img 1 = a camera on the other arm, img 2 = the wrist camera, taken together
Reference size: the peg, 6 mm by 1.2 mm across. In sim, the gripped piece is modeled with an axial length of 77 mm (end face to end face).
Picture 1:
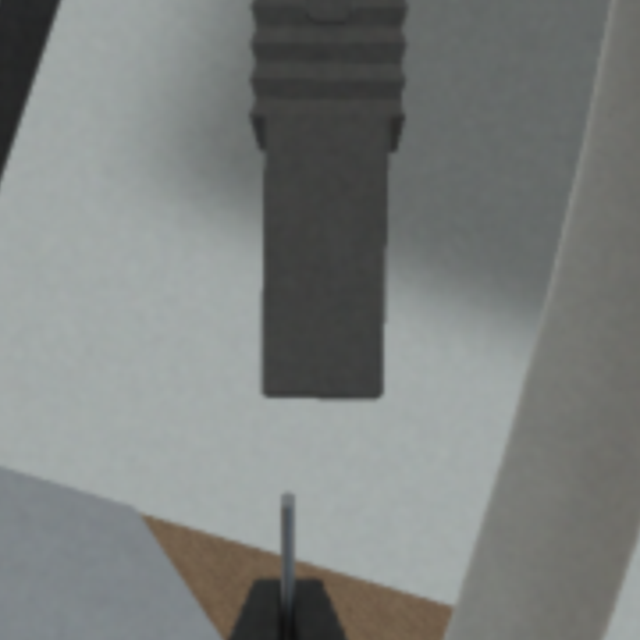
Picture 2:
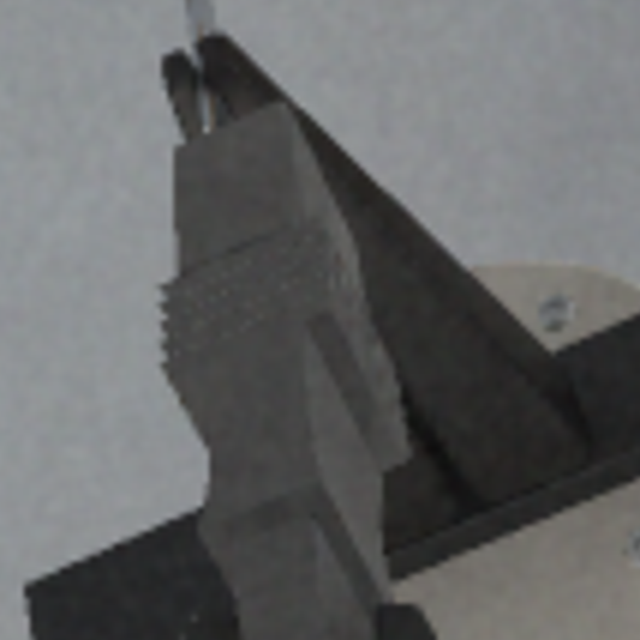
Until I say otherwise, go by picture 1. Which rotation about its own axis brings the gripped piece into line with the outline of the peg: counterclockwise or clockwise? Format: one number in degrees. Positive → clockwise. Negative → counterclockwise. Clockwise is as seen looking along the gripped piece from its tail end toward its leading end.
-2
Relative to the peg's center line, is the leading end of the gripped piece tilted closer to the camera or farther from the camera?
closer
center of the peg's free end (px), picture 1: (287, 500)
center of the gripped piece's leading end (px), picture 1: (322, 398)
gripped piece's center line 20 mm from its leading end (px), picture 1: (326, 176)
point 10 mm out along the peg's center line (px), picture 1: (287, 393)
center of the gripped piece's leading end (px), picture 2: (265, 199)
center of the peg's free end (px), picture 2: (223, 155)
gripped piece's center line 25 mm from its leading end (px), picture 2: (280, 338)
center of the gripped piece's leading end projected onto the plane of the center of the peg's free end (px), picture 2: (254, 139)
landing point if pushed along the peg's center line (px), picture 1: (321, 499)
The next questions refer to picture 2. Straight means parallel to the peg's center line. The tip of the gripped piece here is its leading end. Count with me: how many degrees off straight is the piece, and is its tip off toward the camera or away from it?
9 degrees, away from the camera.
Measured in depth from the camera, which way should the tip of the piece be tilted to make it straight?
Toward the camera
